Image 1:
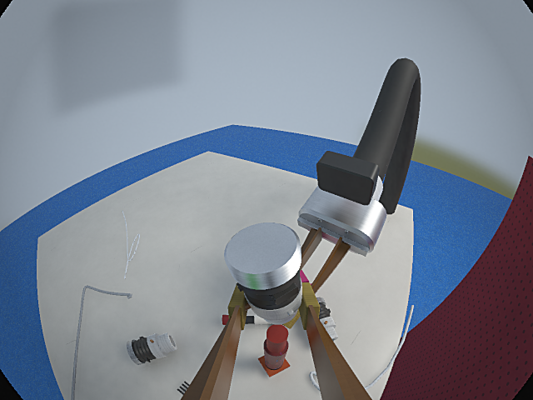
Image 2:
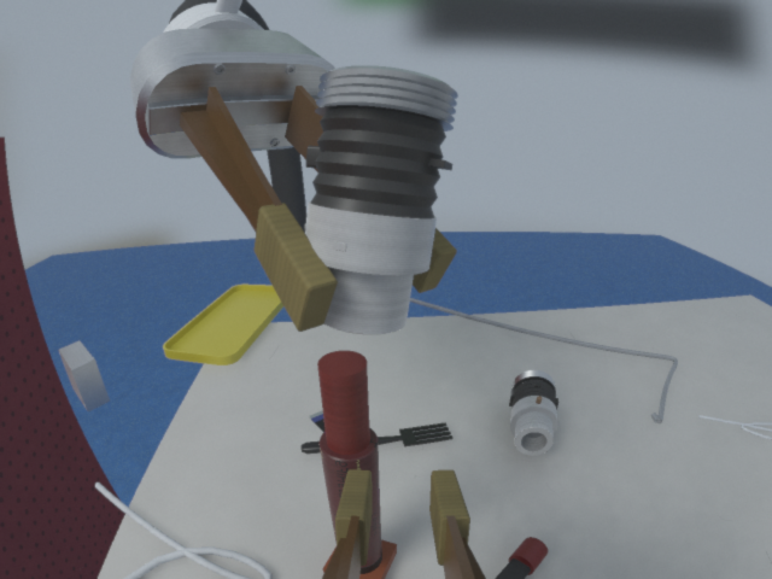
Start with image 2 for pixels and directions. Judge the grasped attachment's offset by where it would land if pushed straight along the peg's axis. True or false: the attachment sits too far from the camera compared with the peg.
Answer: False
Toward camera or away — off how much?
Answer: 11.1 mm toward the camera.
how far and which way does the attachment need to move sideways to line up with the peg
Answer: 6.5 mm left
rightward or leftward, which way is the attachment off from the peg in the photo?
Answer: rightward
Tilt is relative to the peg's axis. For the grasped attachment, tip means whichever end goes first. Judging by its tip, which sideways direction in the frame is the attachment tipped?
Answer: Left
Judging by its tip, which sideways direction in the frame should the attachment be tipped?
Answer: Right
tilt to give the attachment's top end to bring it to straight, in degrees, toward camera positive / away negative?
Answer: +4.7°
